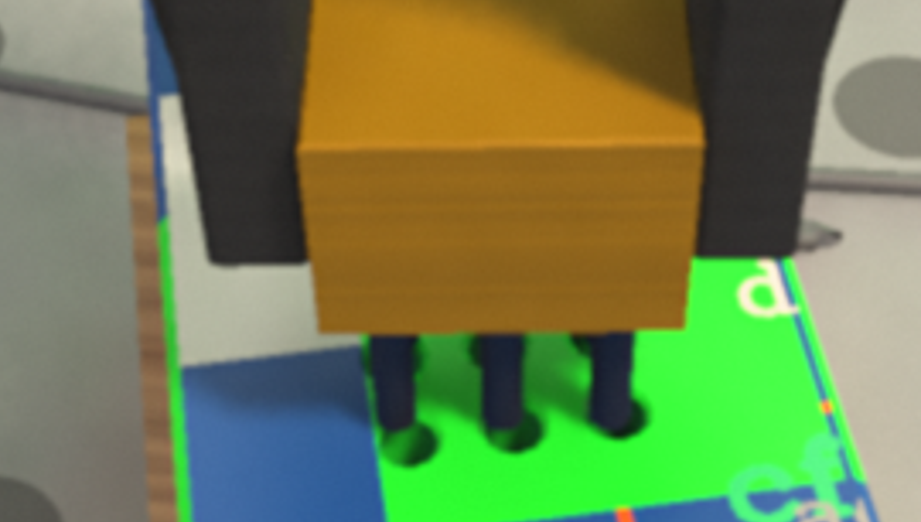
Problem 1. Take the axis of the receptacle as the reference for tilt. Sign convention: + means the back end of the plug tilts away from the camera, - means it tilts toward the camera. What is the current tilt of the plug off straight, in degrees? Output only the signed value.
+3

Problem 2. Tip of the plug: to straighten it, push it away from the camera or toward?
Away

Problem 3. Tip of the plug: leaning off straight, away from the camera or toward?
Toward

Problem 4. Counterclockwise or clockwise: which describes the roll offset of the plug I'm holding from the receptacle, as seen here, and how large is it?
Clockwise, 9°.
